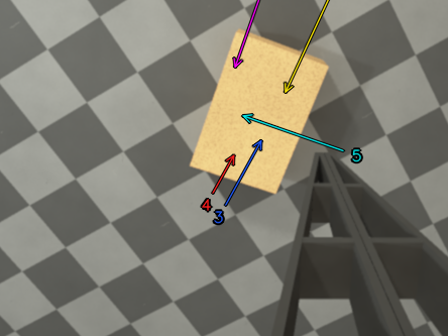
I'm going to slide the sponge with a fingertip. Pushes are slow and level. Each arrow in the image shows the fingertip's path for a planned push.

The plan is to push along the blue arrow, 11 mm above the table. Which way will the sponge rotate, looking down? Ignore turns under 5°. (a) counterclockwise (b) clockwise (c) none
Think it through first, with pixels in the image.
The push goes from (225, 205) to (261, 140).
In the image, it goes mostly up.
The center of mass is at (257, 111).
The push's line passes right of the center of mass.
Pushing up, right of the center of mass, turns it counterclockwise.
Answer: a
